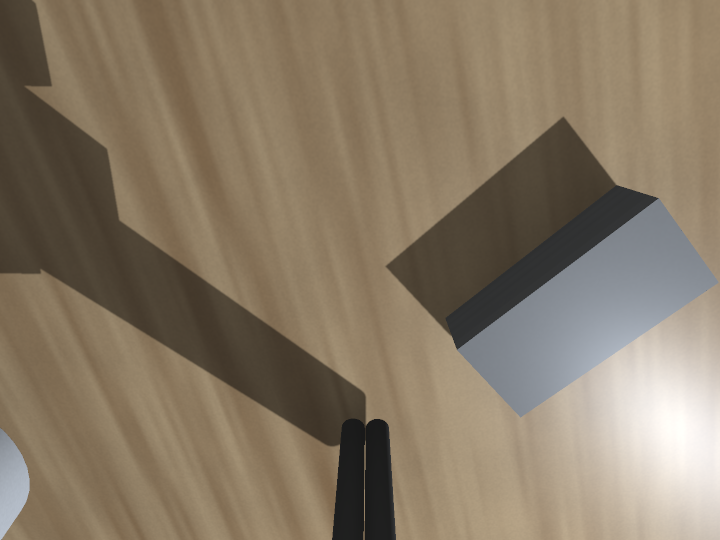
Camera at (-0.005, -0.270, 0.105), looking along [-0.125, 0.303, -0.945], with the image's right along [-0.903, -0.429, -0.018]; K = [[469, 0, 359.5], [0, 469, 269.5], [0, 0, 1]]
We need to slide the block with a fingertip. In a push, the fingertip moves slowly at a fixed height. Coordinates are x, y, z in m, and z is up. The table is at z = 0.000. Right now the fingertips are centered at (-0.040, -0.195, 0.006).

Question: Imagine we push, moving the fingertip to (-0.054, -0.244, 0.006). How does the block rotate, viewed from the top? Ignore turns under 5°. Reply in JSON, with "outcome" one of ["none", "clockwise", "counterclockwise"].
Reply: {"outcome": "clockwise"}
